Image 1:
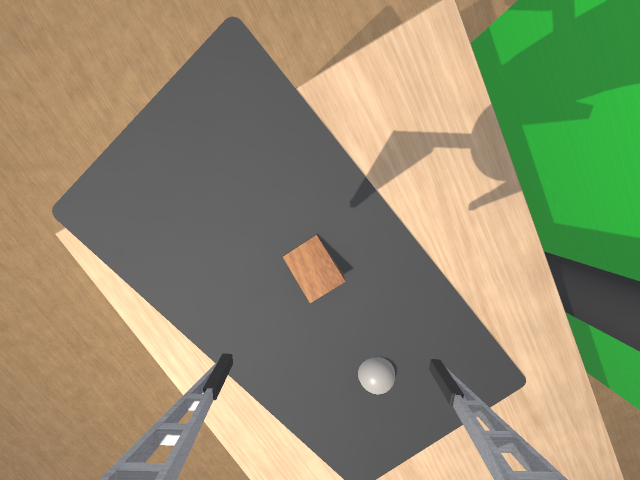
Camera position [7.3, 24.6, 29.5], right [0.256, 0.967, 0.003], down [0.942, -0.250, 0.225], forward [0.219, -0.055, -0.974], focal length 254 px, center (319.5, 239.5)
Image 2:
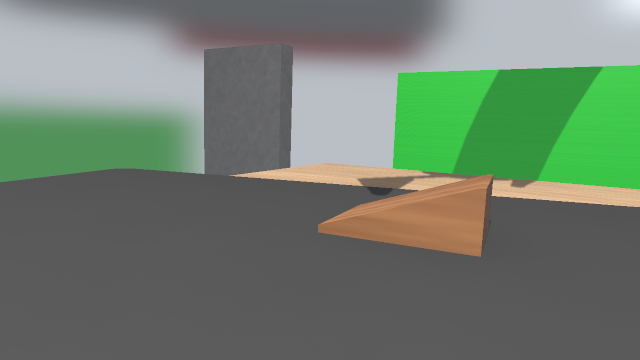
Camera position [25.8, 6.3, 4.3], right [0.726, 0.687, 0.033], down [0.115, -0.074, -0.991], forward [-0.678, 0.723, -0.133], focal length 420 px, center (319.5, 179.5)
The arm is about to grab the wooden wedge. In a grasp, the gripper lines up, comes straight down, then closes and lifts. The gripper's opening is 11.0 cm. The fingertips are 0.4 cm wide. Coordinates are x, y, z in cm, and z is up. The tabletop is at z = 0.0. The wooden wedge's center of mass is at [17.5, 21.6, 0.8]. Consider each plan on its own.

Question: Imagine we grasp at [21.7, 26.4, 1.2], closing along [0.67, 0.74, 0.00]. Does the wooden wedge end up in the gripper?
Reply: No

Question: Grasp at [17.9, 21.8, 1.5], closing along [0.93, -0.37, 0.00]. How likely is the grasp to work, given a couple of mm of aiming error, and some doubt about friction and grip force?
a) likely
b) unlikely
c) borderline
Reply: b
